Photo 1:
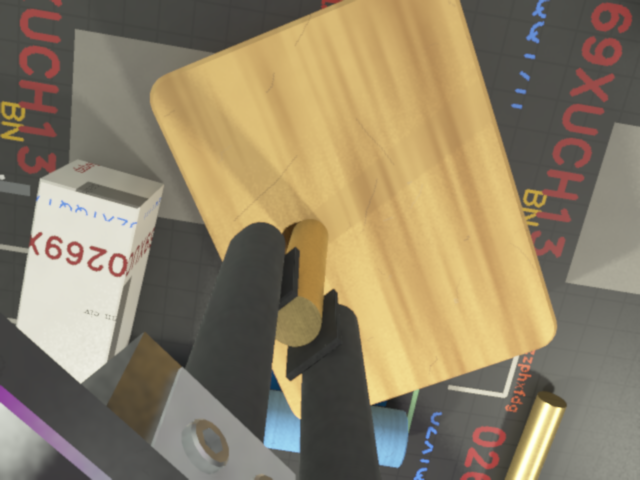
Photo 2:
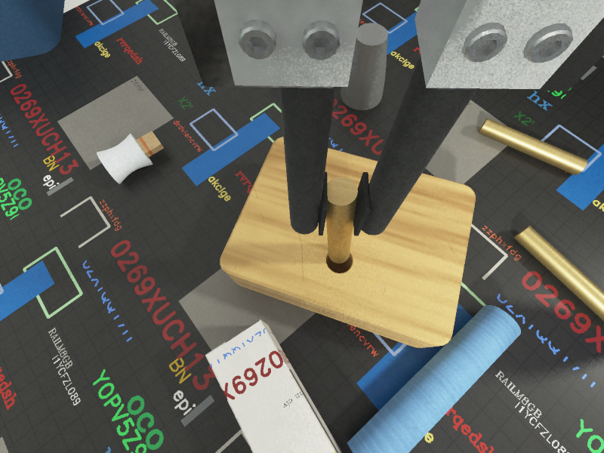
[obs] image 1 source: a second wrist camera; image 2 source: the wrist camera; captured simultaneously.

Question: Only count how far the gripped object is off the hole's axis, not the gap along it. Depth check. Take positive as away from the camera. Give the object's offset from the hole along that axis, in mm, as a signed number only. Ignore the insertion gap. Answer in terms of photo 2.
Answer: +3.1
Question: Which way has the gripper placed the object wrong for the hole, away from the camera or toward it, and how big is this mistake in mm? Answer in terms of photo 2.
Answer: Away from the camera, 3.1 mm.
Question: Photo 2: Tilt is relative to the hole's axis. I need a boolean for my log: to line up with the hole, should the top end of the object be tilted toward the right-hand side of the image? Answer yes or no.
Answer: yes
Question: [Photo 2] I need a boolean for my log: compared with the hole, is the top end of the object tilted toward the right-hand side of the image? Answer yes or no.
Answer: no
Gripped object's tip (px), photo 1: (310, 236)
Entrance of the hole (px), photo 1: (301, 243)
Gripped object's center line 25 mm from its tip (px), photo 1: (305, 263)
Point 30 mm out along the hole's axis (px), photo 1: (297, 285)
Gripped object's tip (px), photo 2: (338, 253)
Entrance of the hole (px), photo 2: (339, 260)
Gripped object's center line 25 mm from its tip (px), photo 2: (339, 233)
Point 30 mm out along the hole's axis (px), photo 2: (344, 238)
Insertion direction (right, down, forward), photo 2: [0.04, 0.38, 0.93]
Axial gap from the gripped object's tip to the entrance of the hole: 0.4 mm
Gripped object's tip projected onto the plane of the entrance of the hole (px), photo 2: (338, 253)
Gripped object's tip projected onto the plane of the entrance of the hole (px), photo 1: (310, 236)
